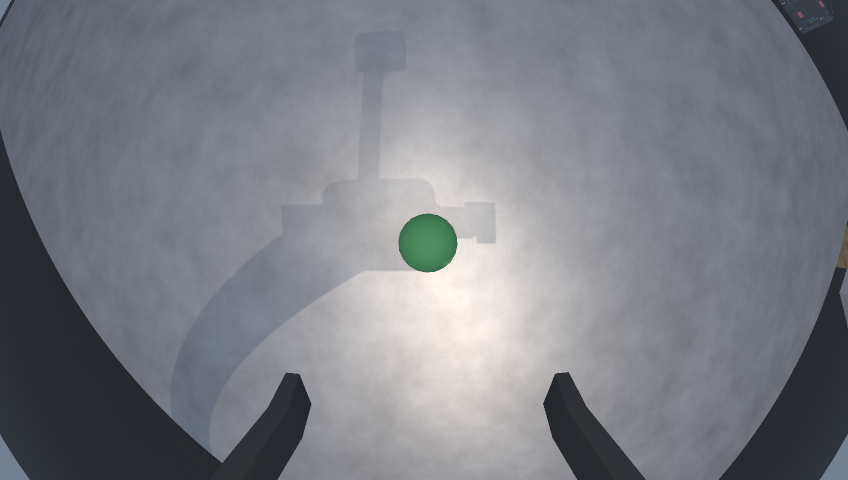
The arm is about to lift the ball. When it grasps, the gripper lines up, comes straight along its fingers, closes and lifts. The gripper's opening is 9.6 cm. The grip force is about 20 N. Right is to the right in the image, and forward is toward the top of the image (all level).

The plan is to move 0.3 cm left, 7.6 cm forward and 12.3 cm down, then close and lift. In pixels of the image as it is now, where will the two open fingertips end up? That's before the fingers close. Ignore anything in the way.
[355, 207] and [490, 206]

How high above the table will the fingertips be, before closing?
4.0 cm

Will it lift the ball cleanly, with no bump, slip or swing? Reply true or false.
false
